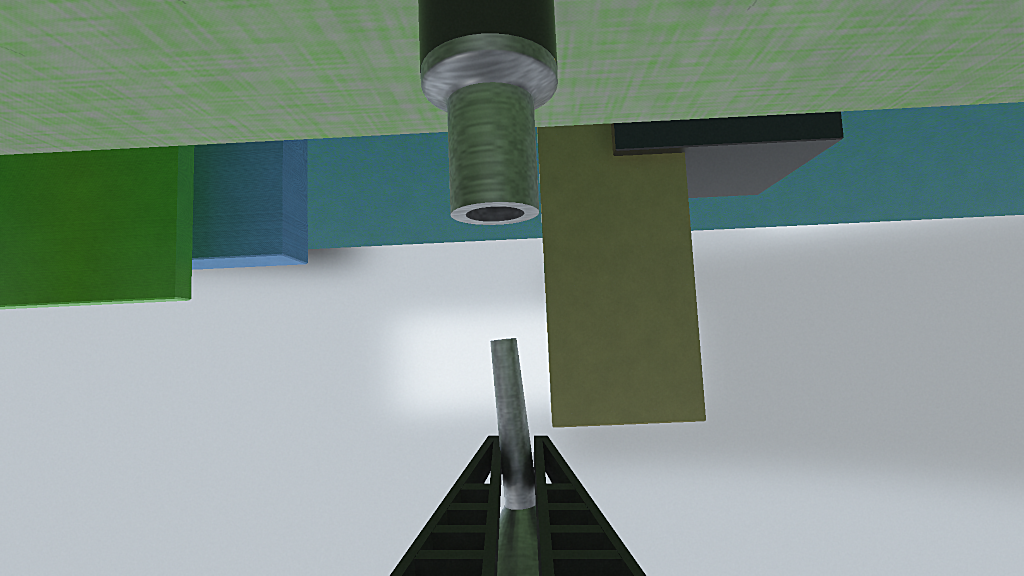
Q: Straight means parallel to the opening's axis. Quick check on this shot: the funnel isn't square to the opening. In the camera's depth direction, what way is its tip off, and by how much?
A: Toward the camera, 3°

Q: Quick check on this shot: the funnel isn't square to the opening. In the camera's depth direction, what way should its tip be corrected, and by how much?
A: Away from the camera, 3°

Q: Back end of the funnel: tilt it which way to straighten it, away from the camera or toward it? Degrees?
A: Toward the camera, 3°

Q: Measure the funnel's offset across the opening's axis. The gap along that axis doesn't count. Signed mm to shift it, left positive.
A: 0.6 mm

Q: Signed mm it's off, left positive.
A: -0.6 mm

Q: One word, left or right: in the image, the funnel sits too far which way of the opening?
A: right

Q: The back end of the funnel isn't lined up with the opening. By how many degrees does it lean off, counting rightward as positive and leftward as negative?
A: +4°

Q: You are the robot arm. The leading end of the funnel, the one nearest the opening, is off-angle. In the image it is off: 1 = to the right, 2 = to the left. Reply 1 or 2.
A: 2
